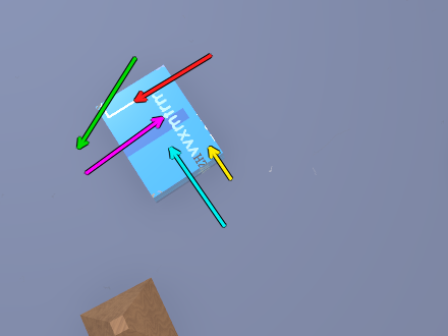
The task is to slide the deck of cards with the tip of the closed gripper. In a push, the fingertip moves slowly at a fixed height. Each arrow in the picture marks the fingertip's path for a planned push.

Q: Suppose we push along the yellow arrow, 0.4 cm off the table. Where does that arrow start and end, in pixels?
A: From [230, 178] to [210, 148]

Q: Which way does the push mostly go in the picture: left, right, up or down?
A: up

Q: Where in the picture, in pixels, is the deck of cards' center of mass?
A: [160, 132]

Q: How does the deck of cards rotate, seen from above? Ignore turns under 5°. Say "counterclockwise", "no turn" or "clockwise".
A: counterclockwise
